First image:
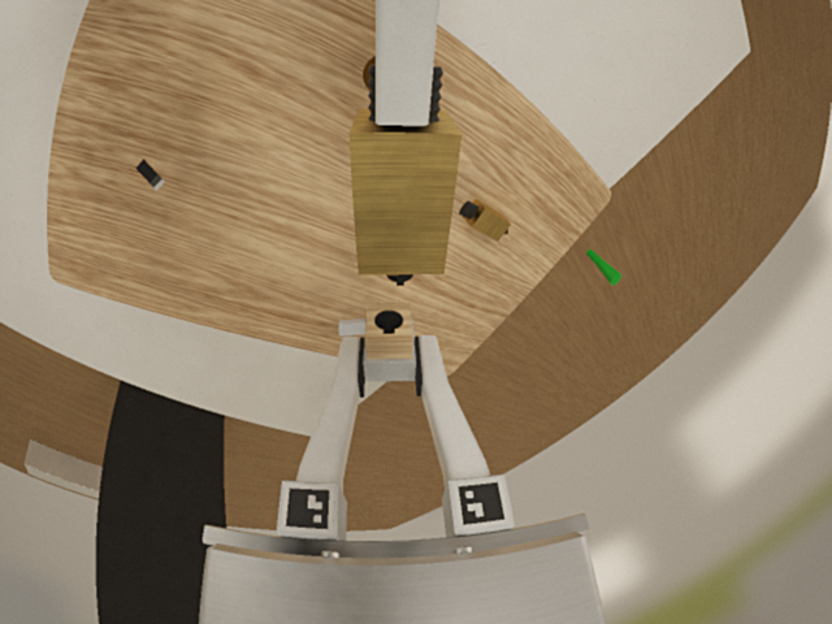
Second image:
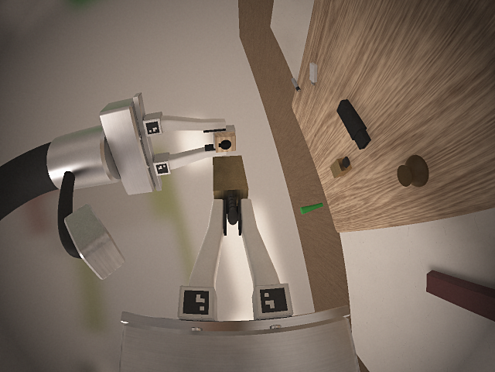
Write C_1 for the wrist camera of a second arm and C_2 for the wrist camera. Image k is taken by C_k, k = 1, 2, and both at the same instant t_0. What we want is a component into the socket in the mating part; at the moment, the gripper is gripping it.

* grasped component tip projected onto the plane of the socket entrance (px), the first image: (398, 323)
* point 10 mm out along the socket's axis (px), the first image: (388, 300)
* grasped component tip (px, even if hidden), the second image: (226, 161)
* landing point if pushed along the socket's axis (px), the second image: (224, 148)
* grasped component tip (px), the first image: (399, 273)
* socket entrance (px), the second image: (225, 144)
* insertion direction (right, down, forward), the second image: [-0.20, -0.66, 0.73]
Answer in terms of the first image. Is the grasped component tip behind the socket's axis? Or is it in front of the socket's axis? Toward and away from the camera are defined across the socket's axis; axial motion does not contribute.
in front
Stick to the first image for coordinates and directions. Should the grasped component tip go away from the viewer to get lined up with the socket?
yes
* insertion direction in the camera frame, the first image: [-0.04, 0.73, 0.69]
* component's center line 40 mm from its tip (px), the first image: (402, 160)
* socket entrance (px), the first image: (388, 320)
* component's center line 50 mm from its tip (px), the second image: (231, 201)
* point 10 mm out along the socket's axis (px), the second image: (226, 150)
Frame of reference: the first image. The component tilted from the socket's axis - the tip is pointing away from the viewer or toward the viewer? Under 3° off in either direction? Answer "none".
away
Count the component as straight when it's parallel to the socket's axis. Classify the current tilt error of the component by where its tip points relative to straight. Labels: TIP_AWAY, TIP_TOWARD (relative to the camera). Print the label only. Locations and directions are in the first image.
TIP_AWAY
